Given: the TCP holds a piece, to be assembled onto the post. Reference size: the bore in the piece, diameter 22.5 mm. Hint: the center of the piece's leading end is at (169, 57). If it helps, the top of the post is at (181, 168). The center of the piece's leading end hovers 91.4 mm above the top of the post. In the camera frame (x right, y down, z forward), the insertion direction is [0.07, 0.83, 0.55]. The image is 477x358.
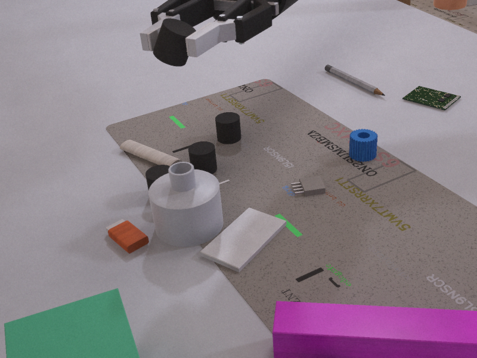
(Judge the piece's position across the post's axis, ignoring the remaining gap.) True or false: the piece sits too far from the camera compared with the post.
True
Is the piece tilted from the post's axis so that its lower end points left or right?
left
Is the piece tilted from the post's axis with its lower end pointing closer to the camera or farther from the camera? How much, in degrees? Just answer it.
7° farther
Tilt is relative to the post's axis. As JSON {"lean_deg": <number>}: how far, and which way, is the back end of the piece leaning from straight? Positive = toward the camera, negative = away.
{"lean_deg": 7}
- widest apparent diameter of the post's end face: 25 px
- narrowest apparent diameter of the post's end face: 13 px
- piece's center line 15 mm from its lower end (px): (175, 39)
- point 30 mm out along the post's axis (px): (176, 136)
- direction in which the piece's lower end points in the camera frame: [-0.37, 0.75, 0.55]
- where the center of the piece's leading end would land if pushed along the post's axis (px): (184, 160)
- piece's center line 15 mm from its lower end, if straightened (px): (166, 38)
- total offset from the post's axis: 12.7 mm
